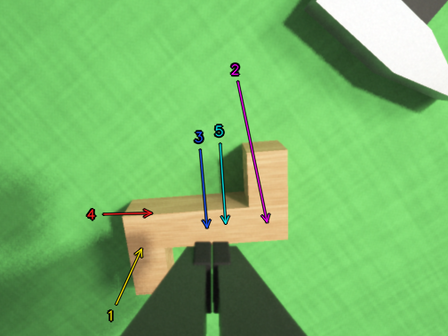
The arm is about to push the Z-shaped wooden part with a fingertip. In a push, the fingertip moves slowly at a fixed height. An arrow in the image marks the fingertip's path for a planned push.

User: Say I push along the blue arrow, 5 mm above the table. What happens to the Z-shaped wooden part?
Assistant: It slides along with almost no turn.
